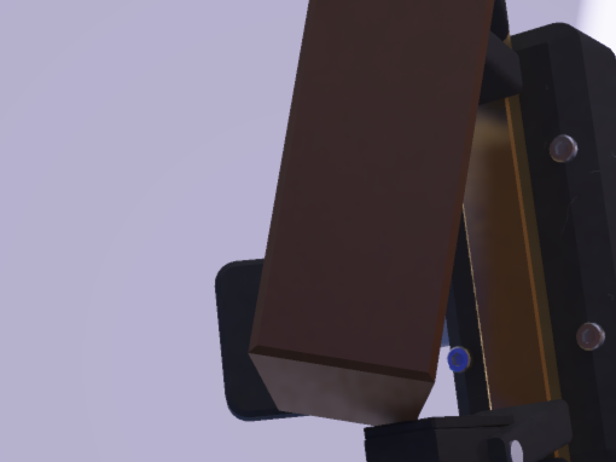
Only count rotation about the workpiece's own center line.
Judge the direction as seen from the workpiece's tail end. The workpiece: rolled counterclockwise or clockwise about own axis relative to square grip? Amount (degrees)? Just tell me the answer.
counterclockwise, 16°
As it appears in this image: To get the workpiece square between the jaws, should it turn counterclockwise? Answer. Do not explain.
yes
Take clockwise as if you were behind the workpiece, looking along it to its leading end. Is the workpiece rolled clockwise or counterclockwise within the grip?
counterclockwise
